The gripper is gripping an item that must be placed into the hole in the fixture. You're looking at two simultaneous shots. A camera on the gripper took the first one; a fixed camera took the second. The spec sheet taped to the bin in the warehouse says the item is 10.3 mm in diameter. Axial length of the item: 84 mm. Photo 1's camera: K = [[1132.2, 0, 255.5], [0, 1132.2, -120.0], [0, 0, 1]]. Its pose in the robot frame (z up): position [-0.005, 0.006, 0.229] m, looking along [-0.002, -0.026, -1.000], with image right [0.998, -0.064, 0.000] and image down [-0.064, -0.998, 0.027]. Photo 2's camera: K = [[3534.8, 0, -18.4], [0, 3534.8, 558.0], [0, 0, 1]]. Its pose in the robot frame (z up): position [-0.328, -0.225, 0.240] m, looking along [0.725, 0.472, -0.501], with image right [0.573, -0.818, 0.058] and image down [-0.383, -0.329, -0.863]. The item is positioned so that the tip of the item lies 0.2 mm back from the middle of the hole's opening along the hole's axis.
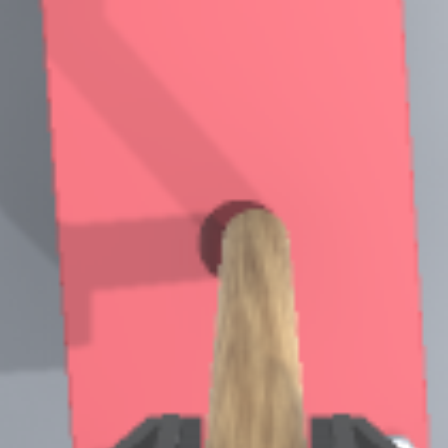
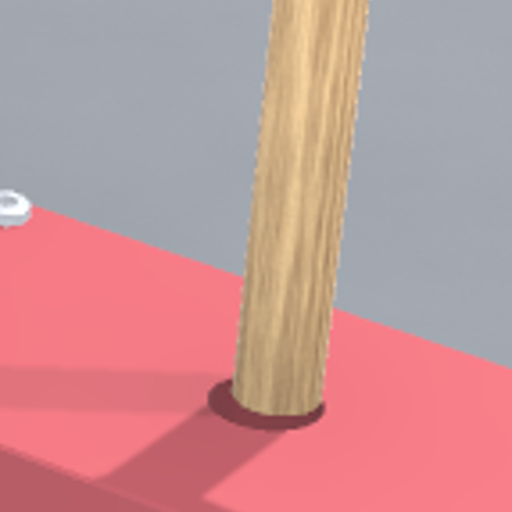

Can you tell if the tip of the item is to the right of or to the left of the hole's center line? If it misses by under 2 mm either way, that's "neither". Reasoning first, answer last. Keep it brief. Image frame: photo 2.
Tip at (276, 394), hole at (266, 403)
Gap along the axis ≈ 0.2 mm
Pushed straight in, it lands at (276, 396)
Its miss has a component of 9.7 px right
Scale that way ≈ 8.78 px/mm
Offset = 9.7 / 8.78 = 1.1 mm
So: neither
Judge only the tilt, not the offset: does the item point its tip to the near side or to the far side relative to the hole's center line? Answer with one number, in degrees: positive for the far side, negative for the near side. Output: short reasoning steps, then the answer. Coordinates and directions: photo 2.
If it were straight, the item would be seen about 63° from end-on
It's seen about 63° from end-on
Its rear end leans 63 - 63 = 0°
So: 0
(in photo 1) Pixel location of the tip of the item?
(256, 242)
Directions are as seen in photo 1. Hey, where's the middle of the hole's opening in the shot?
(241, 242)
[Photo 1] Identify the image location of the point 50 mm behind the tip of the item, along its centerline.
(256, 398)
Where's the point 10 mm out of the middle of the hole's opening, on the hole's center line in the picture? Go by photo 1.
(240, 266)
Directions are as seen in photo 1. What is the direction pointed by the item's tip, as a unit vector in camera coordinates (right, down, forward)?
[0.00, -0.03, 1.00]
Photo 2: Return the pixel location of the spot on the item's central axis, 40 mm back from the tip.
(313, 68)
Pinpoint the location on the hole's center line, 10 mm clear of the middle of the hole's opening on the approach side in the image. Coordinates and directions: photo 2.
(274, 324)
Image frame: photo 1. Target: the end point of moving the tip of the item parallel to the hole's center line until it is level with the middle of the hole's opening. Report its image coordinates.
(256, 241)
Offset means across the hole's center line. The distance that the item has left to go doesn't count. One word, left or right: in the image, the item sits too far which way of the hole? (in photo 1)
right
